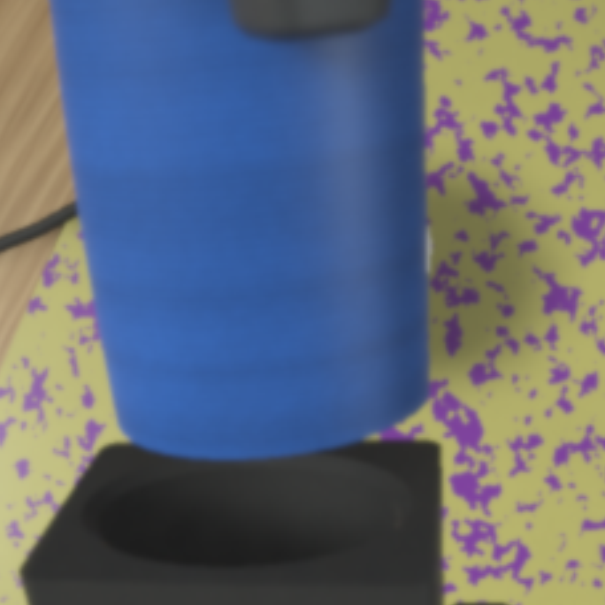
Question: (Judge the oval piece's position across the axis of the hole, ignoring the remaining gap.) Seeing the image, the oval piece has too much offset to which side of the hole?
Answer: The right
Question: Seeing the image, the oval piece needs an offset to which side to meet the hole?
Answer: The left
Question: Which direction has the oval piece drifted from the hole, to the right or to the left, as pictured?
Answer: It has drifted to the right.
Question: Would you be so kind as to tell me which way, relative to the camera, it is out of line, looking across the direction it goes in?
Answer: Away from the camera
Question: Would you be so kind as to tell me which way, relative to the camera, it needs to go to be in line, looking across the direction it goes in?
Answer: Toward the camera
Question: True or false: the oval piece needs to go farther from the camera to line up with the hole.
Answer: False
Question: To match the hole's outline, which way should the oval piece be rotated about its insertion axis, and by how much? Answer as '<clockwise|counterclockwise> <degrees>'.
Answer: clockwise 10
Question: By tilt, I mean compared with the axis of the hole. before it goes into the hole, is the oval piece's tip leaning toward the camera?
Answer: no
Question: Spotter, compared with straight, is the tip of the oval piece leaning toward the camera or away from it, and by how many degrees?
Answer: Away from the camera, 6°
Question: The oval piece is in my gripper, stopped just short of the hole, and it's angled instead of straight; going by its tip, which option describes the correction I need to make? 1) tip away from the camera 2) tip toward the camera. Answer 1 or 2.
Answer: 2
